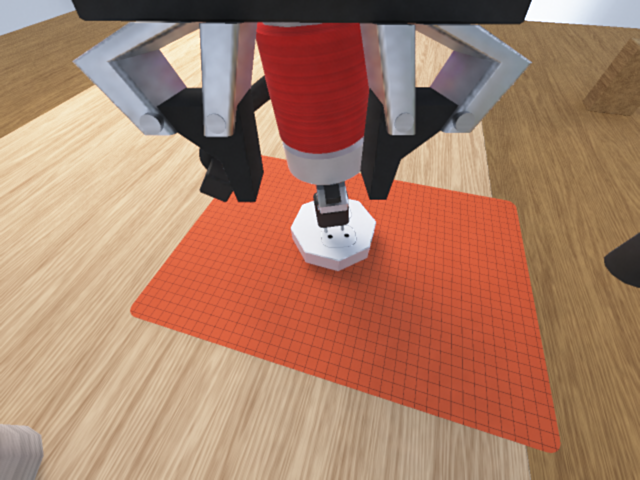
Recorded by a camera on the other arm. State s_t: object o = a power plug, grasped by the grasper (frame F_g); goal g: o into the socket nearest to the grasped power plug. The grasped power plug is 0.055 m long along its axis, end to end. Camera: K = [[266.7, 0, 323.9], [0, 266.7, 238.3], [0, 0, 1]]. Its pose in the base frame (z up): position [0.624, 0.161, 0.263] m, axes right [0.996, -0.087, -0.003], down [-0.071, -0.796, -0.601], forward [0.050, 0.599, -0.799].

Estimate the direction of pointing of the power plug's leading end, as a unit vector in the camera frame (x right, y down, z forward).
[0.10, 0.62, 0.78]
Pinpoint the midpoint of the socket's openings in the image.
(338, 236)
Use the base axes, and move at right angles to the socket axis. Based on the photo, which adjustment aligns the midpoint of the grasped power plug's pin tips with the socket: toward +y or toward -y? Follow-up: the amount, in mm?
-y, 6.3 mm
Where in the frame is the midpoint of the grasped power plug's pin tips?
(334, 230)
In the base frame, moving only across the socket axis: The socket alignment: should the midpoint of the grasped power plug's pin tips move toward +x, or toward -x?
+x
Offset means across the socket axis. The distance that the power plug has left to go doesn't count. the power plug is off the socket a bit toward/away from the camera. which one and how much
away, 5.6 mm
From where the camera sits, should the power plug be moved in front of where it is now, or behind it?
in front
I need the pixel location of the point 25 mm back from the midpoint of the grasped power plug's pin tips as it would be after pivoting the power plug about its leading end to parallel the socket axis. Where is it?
(334, 216)
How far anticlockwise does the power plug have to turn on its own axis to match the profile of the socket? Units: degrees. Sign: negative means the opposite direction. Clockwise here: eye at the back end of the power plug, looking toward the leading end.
0.0
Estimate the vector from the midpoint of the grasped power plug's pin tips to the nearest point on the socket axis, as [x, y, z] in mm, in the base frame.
[4.2, -6.3, 0.0]
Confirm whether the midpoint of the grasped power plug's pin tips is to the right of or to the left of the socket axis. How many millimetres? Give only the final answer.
Left, 5.1 mm
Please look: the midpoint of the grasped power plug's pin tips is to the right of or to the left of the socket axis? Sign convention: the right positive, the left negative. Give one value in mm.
-5.1
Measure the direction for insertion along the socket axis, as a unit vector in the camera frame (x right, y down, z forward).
[0.00, 0.60, 0.80]
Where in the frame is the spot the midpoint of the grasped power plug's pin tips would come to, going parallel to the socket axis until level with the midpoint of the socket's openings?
(334, 231)
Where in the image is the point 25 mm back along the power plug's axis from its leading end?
(332, 215)
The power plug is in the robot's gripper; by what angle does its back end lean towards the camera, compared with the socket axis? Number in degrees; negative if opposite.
-1.4
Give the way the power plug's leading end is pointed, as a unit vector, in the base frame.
[0.09, -0.04, -0.99]
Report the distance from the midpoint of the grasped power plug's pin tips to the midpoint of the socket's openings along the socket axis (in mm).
2.3 mm
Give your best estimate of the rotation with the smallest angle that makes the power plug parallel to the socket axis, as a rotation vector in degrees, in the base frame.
[2, 5, 0]
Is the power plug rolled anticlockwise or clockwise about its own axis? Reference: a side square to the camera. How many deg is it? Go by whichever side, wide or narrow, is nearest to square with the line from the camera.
Anticlockwise, 1.5 deg
